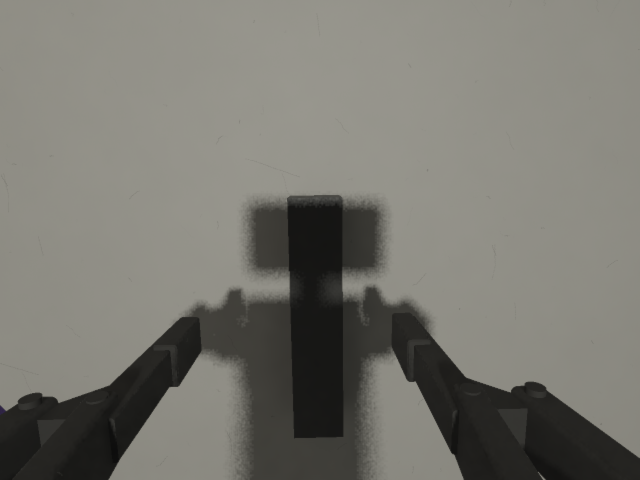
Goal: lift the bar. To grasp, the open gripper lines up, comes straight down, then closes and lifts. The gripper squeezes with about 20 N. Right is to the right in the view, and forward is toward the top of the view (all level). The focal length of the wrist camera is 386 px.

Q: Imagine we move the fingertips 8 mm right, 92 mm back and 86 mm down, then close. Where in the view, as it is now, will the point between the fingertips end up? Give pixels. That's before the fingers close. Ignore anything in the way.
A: [317, 415]

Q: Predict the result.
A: It's held firmly, and lifts cleanly.

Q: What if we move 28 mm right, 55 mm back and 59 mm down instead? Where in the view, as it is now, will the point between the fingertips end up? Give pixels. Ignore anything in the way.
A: [352, 384]

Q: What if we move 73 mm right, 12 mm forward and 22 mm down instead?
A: [469, 283]

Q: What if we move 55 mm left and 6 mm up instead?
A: [140, 340]

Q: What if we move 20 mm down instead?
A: [298, 313]

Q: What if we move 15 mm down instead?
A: [298, 317]

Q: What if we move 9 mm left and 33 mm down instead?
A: [279, 303]

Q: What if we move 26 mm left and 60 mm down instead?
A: [252, 286]

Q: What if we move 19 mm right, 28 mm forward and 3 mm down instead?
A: [348, 256]
